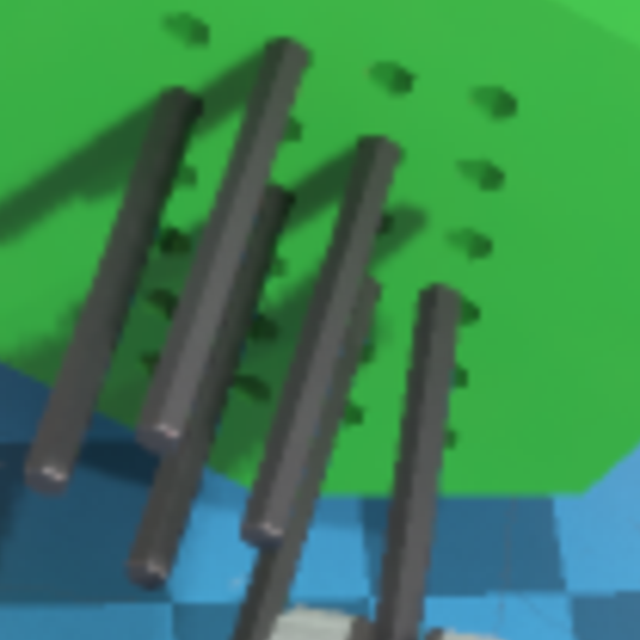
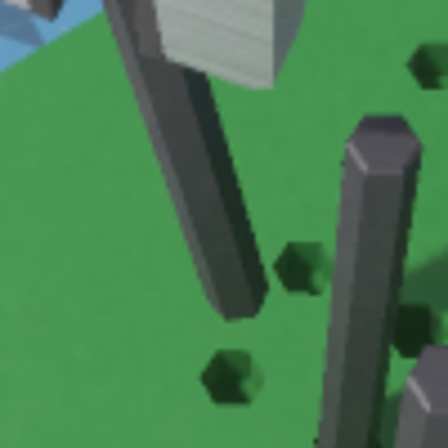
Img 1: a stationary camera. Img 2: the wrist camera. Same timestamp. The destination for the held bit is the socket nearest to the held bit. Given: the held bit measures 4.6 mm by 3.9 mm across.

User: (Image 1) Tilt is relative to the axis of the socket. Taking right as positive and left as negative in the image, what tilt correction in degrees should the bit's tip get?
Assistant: 6°
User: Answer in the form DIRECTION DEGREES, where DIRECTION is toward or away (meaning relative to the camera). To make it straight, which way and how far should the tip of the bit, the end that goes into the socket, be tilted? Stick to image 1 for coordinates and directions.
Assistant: toward 5
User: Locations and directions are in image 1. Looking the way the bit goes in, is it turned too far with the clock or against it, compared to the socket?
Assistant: Against it
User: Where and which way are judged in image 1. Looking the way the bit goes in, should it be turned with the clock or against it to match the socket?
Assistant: With it
